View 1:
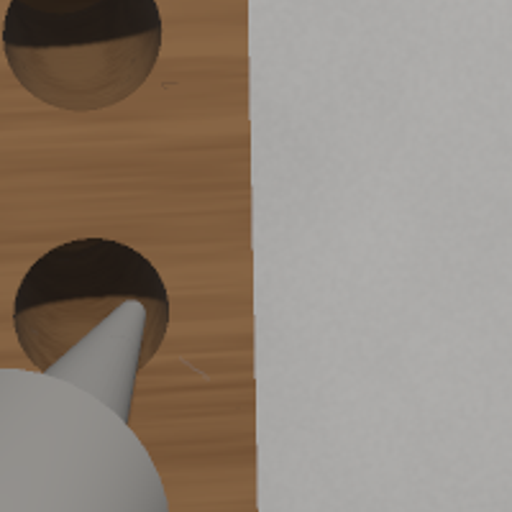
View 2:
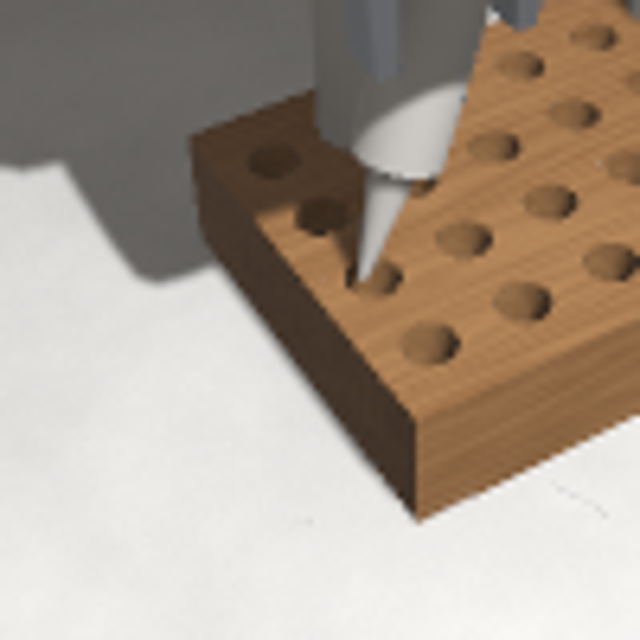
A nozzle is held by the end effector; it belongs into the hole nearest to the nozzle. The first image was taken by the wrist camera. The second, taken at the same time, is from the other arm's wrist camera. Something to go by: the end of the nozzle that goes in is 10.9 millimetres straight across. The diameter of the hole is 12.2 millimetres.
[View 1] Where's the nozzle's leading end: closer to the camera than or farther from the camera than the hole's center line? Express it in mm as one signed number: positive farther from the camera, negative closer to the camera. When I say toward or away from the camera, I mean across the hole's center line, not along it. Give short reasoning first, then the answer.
View 1: leading end at (132, 313), hole at (91, 313)
View 2: leading end at (362, 277), hole at (373, 277)
Let g be the gap along the axis, d the offset away from view 1's camera, and s the offset to the right in view 1
s ≈ 3.1 mm
In view 1 it looks 0.6 mm out along the axis: 0.39 g + 0.92 d - 0.02 s = 0.6
In view 2 it looks 0.2 mm out along the axis: 0.72 g + 0.55 d - 0.42 s = 0.2
Solving: g = 2.3 mm, d = -0.2 mm
Final answer: -0.2
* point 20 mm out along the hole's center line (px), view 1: (112, 428)
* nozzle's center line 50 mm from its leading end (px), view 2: (422, 64)
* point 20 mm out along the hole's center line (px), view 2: (370, 205)
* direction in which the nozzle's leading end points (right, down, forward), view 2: [-0.20, 0.84, 0.51]
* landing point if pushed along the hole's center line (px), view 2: (362, 285)
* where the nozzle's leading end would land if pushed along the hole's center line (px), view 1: (129, 302)
